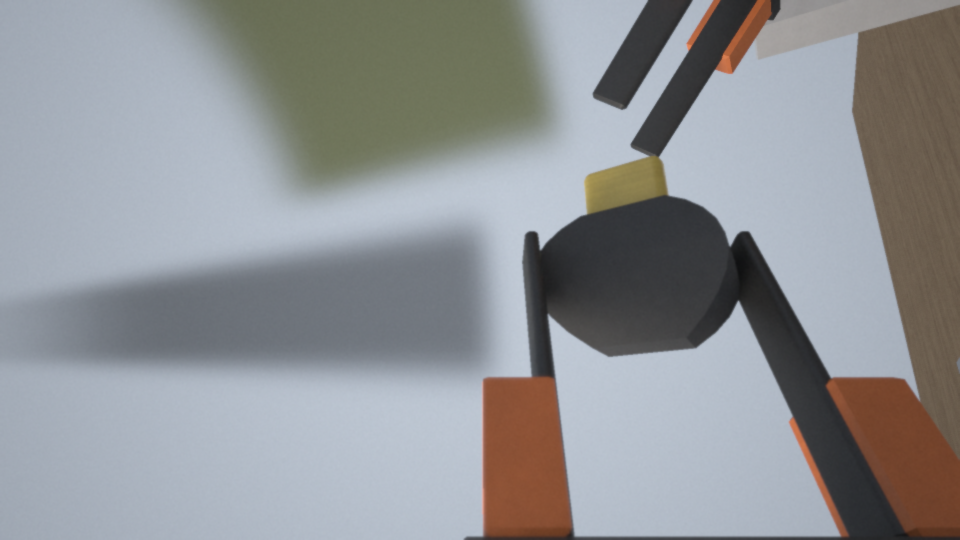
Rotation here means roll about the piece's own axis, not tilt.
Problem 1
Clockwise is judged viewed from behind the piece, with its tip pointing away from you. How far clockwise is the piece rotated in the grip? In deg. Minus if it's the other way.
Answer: -31
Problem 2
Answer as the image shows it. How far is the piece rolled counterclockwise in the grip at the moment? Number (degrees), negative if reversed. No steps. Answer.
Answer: 31
